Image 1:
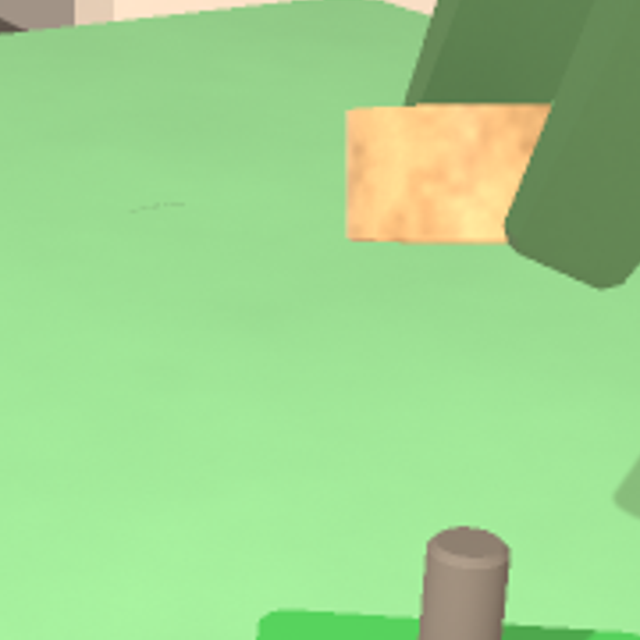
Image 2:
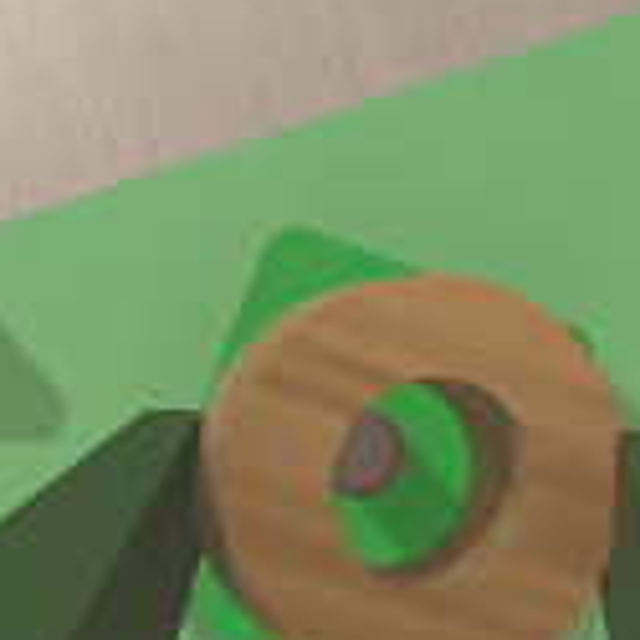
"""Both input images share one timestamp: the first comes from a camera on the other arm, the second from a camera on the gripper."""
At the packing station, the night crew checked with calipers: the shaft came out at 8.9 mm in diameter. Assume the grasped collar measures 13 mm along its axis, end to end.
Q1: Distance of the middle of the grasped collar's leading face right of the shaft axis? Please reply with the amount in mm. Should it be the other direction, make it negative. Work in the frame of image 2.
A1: 3
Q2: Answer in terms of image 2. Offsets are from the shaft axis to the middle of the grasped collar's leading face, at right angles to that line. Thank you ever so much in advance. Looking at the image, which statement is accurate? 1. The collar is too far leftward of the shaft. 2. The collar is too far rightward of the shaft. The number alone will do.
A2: 2
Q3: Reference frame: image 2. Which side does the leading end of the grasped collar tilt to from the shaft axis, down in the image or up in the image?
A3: up
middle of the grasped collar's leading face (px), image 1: (490, 240)
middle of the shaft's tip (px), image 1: (469, 542)
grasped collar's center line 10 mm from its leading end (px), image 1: (491, 141)
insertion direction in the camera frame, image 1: [-0.06, 0.92, 0.39]
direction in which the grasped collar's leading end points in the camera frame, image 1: [0.00, 1.00, 0.09]
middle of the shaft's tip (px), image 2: (358, 454)
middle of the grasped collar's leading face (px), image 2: (381, 469)
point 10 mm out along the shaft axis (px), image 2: (354, 457)
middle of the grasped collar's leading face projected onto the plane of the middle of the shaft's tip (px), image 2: (388, 458)
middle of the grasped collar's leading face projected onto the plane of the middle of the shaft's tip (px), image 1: (462, 528)
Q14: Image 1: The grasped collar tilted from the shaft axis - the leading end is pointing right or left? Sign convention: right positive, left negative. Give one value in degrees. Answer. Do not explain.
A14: 5
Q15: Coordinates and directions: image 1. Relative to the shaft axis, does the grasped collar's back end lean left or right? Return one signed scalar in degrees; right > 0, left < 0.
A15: -5
